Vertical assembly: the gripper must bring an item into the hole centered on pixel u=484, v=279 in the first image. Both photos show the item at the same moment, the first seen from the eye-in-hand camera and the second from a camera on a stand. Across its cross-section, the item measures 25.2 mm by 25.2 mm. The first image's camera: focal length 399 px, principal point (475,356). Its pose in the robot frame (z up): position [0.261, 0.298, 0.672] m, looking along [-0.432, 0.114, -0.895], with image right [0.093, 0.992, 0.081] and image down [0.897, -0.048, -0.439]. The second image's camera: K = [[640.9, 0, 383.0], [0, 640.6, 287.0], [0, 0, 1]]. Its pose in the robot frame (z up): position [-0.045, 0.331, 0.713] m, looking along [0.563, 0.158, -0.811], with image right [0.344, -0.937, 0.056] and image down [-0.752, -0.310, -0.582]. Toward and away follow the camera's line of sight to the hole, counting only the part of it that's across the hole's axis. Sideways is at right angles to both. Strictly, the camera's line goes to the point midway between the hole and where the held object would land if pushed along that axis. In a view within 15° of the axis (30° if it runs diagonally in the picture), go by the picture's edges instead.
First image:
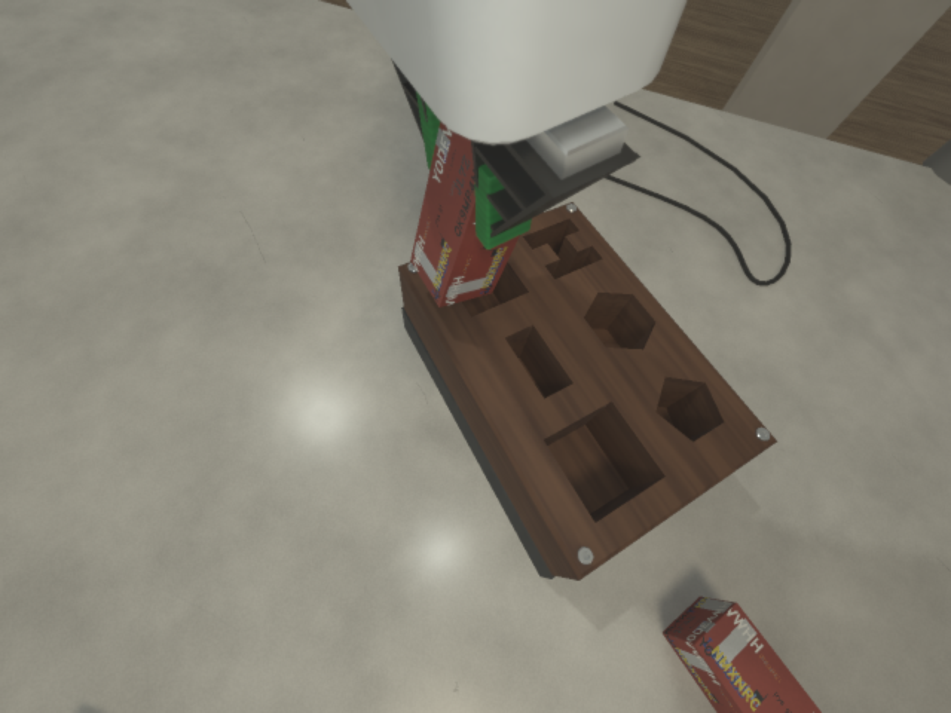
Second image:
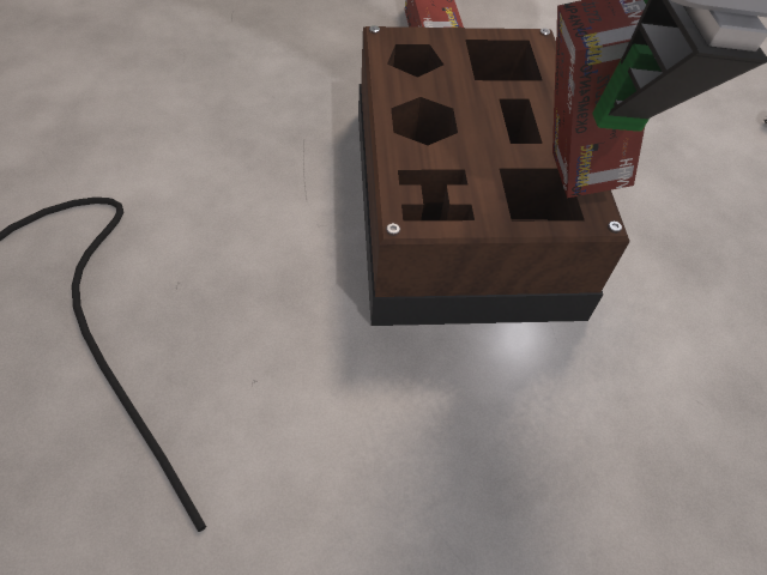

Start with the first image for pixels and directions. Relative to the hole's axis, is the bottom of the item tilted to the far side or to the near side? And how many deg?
8.5 degrees to the near side

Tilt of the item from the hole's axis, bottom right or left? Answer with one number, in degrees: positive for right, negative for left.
-11.4

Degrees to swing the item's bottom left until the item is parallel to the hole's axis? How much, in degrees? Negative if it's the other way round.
-11.4

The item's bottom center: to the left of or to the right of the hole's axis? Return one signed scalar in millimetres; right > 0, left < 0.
-14.1

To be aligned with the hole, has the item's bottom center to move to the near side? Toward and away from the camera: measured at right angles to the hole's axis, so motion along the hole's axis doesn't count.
no

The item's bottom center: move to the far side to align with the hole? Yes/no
yes

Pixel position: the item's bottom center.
(451,277)

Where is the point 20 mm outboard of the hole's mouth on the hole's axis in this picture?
(489,249)

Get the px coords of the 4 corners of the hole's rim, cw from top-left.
(439,266), (495,245), (529,292), (471,317)

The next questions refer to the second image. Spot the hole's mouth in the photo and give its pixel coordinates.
(540,193)

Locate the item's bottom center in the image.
(591,169)

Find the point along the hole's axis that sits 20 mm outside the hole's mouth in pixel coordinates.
(554,157)

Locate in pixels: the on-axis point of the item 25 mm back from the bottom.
(596,120)

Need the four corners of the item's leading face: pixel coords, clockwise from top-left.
(552,153), (615,141), (633,186), (567,198)

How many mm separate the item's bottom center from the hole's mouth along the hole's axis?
12.6 mm

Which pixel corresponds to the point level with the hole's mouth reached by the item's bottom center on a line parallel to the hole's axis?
(581,191)

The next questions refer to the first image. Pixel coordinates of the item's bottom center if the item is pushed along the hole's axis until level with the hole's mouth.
(450,295)

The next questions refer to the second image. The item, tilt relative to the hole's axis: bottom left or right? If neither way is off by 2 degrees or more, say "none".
right

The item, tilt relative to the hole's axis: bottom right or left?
right
